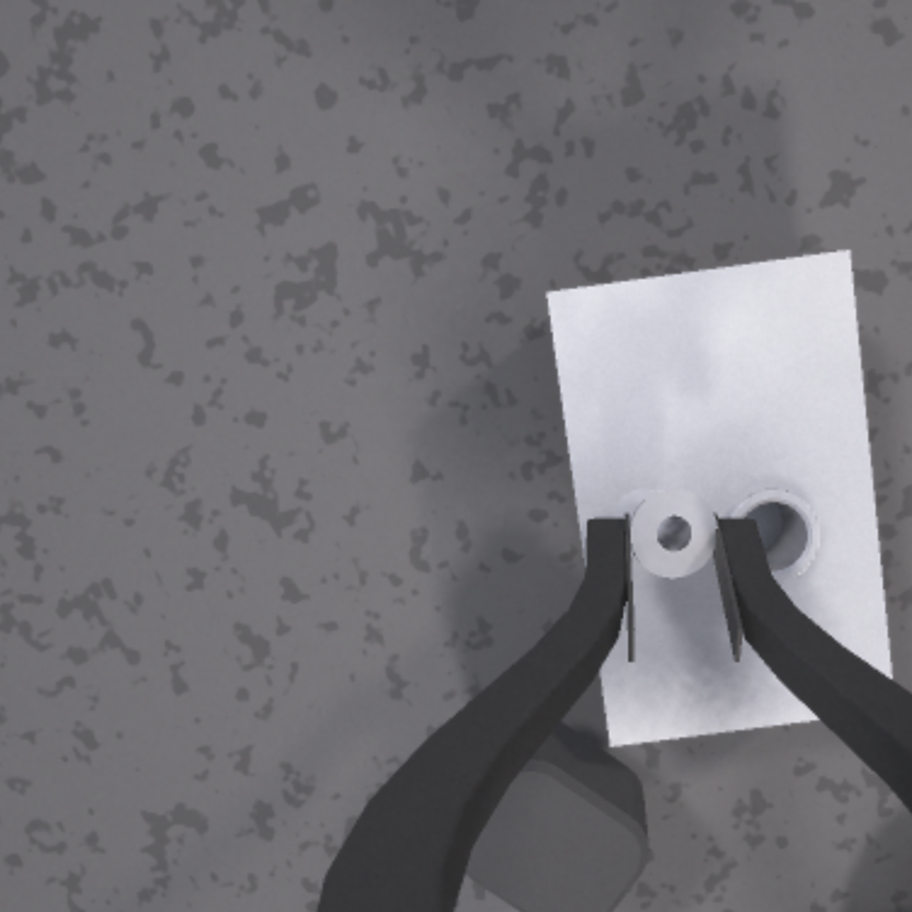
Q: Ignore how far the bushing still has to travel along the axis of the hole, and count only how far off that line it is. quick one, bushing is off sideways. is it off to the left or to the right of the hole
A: to the left

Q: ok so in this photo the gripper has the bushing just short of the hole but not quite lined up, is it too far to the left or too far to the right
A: too far to the left

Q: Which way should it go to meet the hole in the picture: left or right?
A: Right

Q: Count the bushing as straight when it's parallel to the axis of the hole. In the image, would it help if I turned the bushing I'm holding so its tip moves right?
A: Yes

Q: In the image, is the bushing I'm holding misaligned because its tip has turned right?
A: No

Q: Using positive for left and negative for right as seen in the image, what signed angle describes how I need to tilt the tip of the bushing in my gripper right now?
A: -10.1°

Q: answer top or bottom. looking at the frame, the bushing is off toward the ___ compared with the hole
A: top

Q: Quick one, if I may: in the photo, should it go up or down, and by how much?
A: Down, 4.5 mm

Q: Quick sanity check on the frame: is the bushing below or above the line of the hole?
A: Above
